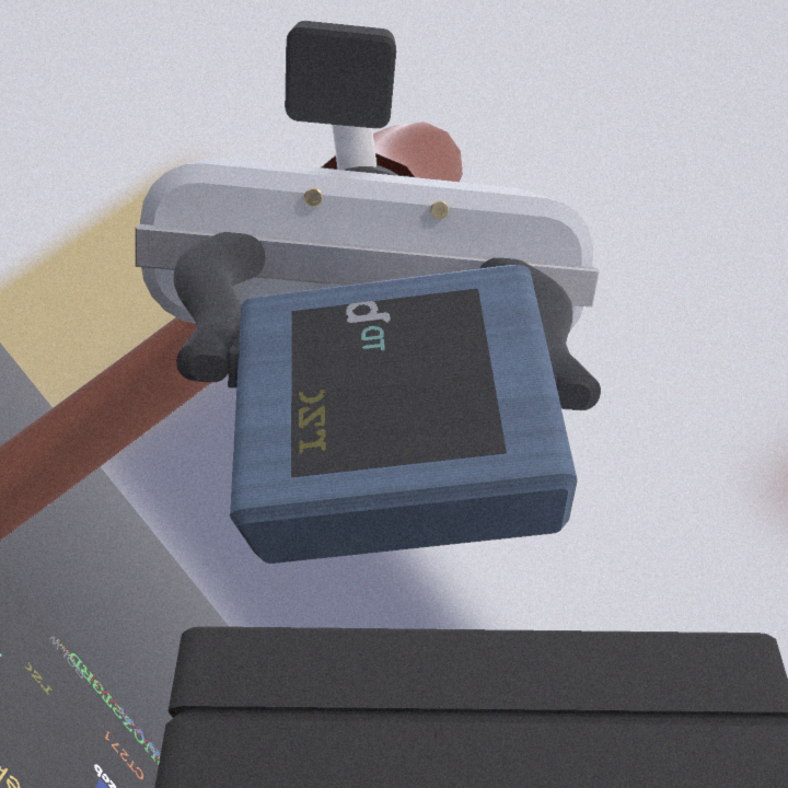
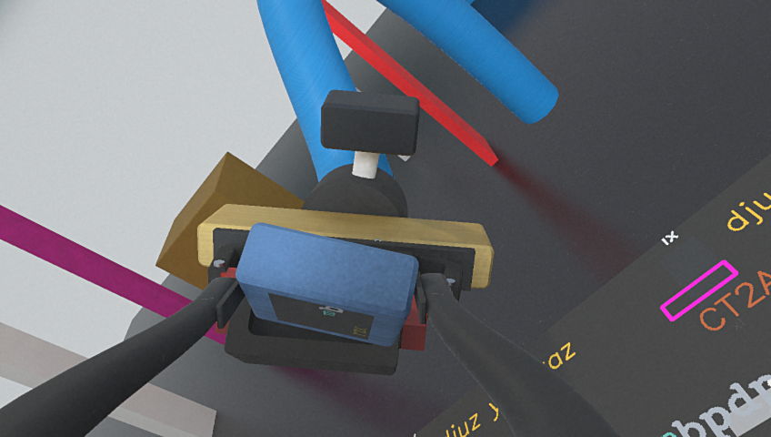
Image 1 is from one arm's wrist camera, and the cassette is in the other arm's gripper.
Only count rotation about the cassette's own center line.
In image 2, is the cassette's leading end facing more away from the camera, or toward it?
Away
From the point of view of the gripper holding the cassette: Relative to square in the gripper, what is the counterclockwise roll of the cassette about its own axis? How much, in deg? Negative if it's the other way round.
-13
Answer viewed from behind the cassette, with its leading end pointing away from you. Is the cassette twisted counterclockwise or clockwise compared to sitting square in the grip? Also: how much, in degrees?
Clockwise, 13°
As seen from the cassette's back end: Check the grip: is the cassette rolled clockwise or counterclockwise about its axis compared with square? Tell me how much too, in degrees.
Clockwise, 13°
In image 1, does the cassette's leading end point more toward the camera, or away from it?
Toward
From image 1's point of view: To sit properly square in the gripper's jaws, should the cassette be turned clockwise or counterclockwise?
Clockwise
